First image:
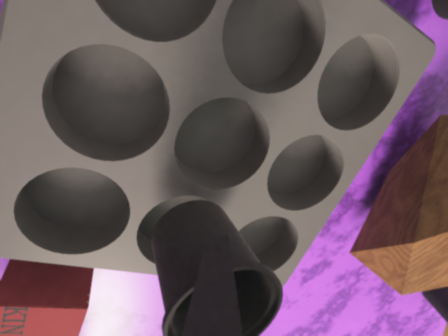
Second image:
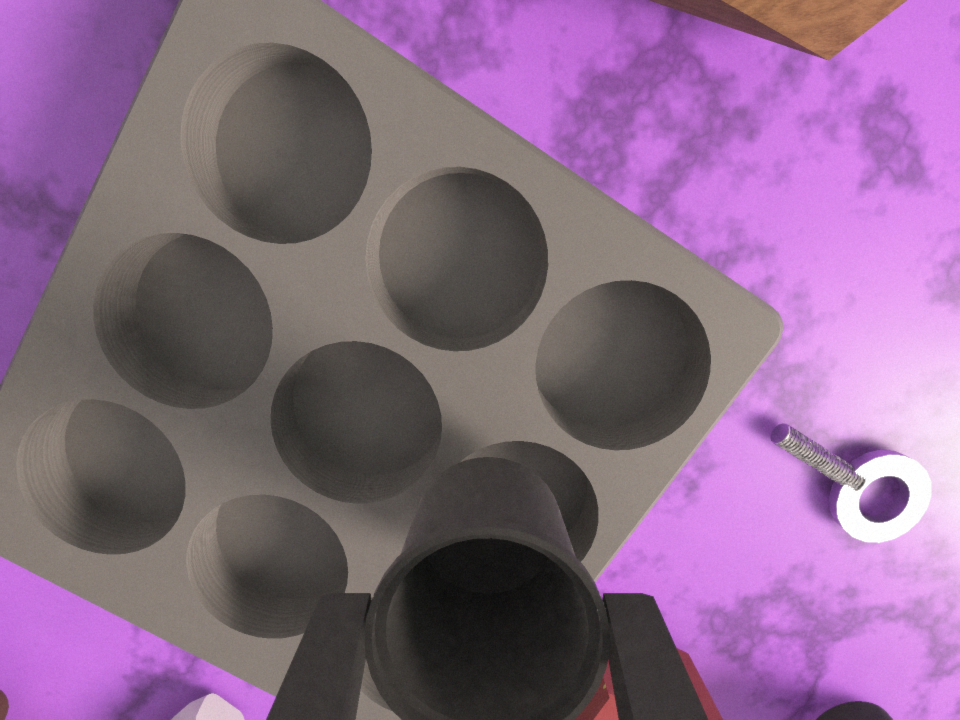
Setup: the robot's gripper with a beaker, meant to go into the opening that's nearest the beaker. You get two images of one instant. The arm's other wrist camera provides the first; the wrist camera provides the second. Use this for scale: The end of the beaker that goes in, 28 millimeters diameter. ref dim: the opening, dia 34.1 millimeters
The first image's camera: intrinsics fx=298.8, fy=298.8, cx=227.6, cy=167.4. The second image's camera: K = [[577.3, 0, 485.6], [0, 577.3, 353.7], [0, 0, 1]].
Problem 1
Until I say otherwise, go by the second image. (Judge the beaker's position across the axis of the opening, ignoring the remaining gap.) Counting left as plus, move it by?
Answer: -5.7 mm
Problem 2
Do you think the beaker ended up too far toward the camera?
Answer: Yes
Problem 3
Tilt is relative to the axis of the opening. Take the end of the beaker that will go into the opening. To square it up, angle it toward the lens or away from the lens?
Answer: Toward the lens
